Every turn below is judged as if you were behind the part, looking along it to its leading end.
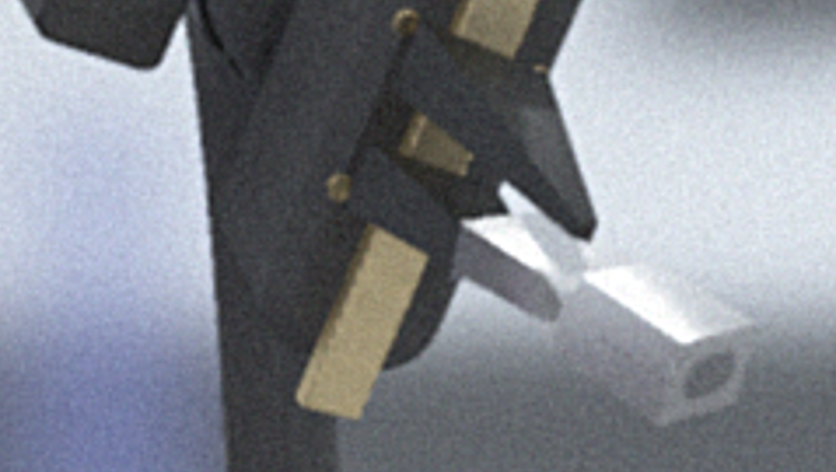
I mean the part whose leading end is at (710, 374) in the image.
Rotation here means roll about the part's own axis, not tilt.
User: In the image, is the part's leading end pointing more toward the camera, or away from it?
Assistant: Toward
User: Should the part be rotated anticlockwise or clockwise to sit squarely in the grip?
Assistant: Anticlockwise
